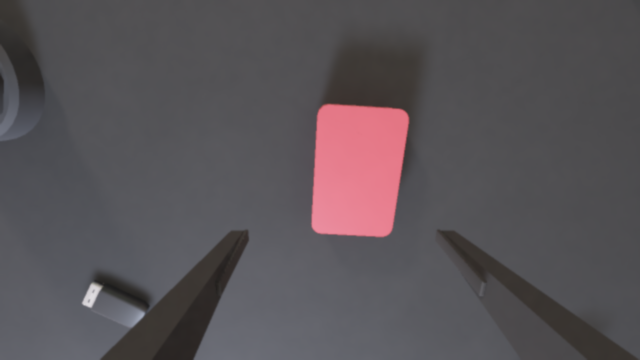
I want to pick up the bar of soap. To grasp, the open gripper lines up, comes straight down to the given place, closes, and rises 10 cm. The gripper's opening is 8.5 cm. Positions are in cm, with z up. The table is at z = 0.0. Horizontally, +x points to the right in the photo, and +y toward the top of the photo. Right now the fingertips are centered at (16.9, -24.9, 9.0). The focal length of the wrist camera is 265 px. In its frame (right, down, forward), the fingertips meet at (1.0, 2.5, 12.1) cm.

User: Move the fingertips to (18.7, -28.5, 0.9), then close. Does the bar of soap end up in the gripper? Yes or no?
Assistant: No

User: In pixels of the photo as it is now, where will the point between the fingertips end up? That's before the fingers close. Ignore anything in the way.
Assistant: (354, 224)
